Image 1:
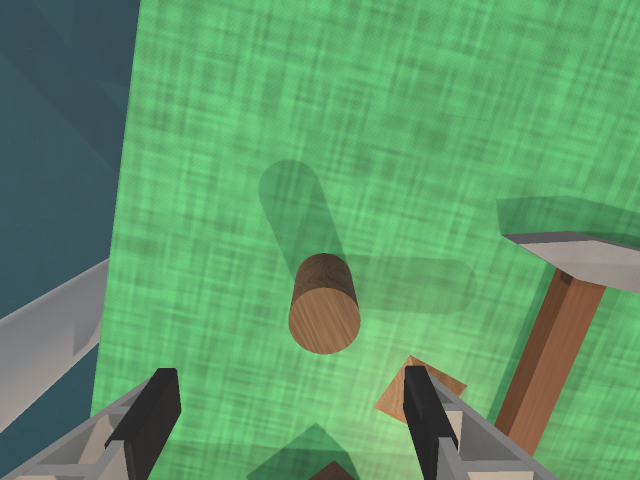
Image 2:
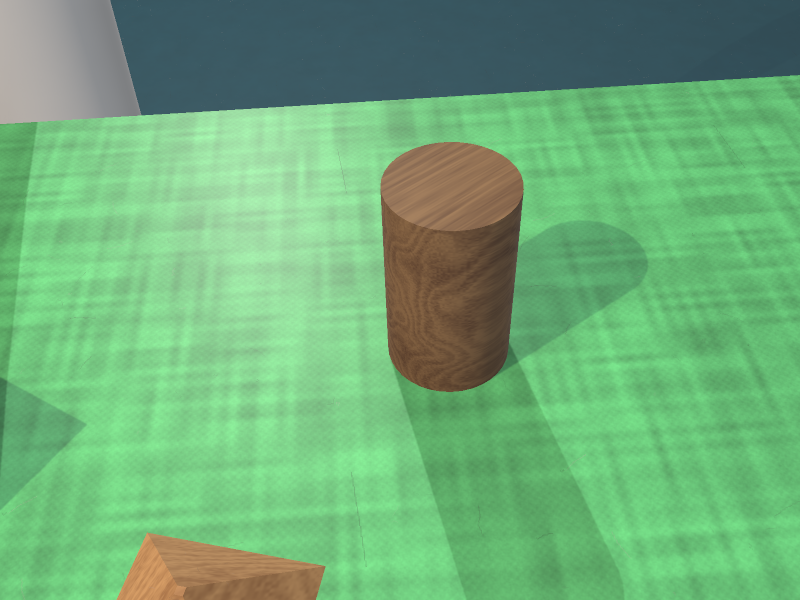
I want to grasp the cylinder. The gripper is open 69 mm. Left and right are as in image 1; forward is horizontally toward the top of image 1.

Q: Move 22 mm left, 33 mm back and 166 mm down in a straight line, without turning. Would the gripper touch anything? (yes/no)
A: yes
